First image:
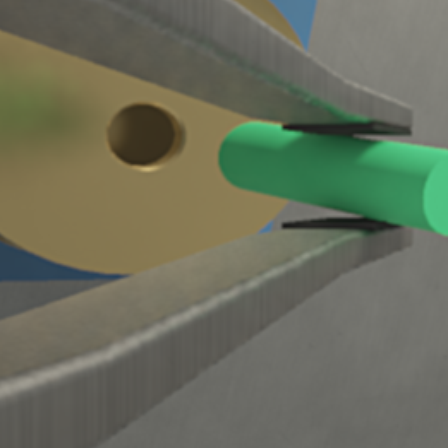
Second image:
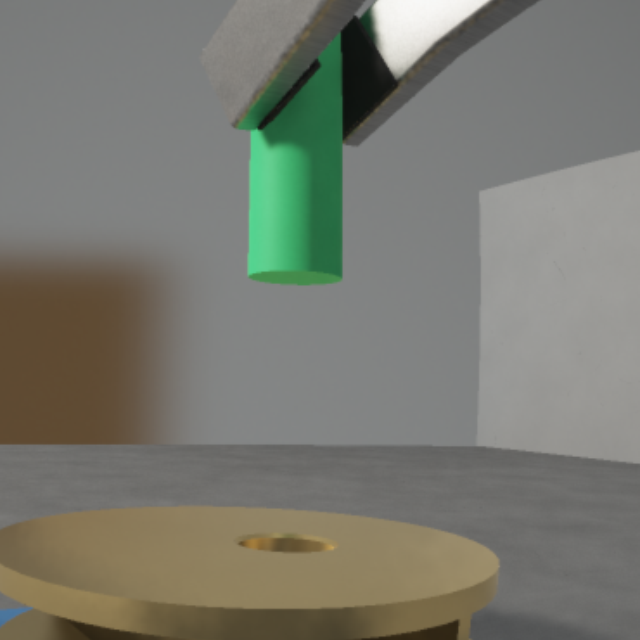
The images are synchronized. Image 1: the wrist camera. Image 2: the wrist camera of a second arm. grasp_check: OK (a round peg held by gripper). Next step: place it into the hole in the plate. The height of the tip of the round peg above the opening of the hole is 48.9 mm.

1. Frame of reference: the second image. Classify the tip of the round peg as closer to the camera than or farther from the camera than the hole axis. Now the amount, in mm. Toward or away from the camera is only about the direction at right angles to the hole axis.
0 mm
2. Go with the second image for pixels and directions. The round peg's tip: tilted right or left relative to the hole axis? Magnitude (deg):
0°
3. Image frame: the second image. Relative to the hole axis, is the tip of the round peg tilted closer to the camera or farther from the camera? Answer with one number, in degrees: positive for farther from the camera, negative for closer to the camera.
0
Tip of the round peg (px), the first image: (254, 156)
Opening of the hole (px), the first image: (147, 136)
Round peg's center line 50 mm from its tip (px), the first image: (396, 182)
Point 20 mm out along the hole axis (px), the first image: (188, 143)
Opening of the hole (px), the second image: (286, 542)
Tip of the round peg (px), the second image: (295, 278)
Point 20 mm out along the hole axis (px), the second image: (290, 434)
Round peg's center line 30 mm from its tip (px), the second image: (296, 125)
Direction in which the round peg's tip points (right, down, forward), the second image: [-0.03, 1.00, 0.09]
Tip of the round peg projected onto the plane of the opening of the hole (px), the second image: (286, 542)
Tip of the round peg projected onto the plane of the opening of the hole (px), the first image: (147, 136)
